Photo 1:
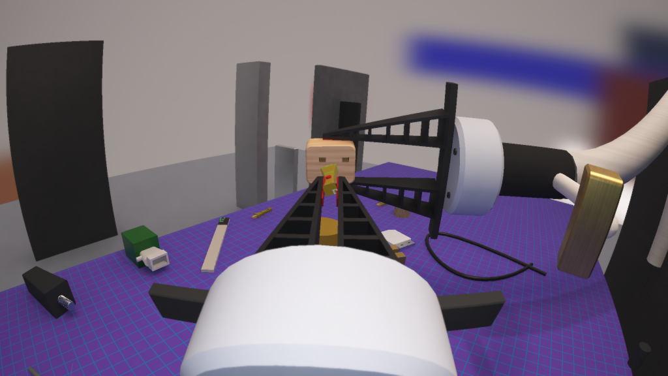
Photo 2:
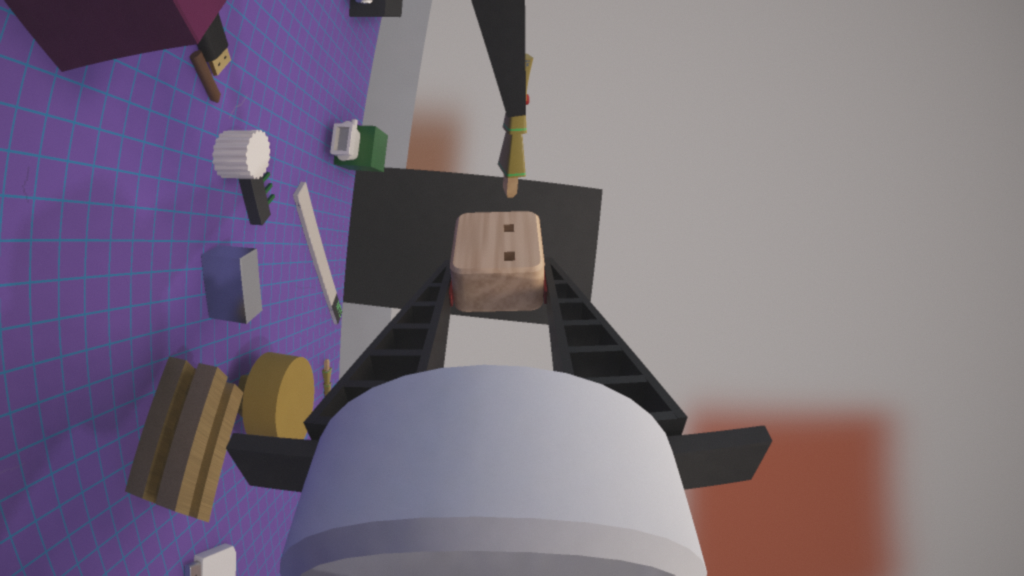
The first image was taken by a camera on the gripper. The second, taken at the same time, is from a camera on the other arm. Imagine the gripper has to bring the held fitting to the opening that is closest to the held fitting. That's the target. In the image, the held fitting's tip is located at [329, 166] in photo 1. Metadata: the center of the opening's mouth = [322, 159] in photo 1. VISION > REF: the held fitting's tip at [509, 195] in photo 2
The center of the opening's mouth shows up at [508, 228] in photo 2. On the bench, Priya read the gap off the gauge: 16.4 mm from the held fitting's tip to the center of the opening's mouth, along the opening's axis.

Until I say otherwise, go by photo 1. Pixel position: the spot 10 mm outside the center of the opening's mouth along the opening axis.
[322, 164]
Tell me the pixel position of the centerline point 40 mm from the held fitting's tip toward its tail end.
[330, 184]
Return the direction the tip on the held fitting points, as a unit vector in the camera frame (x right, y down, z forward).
[-0.01, -0.33, 0.94]
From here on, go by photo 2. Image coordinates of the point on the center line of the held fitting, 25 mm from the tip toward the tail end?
[514, 126]
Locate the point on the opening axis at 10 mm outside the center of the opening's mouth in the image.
[508, 204]
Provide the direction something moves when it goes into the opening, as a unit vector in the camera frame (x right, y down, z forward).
[0.03, 0.75, 0.66]
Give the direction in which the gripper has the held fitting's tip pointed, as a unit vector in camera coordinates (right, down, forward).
[-0.06, 0.75, 0.66]
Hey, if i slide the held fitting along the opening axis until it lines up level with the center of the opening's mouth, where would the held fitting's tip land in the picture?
[510, 235]
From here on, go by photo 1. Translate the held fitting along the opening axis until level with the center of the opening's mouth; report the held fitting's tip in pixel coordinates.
[329, 159]
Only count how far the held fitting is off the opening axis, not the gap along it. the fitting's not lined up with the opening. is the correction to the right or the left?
to the left
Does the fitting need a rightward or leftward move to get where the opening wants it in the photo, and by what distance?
Leftward, 4.9 mm
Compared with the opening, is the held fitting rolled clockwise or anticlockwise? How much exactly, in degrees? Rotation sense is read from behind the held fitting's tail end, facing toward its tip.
Hard to tell from this view: probably between 9° anticlockwise and 42° anticlockwise. A closer look or another angle would help.
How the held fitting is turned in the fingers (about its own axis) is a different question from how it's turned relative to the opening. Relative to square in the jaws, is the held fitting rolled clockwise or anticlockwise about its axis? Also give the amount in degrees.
Hard to tell from this view: probably between 3° anticlockwise and 36° anticlockwise. A closer look or another angle would help.
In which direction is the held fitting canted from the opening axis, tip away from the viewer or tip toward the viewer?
Away
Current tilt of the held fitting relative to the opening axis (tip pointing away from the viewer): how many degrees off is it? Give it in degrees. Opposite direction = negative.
+5
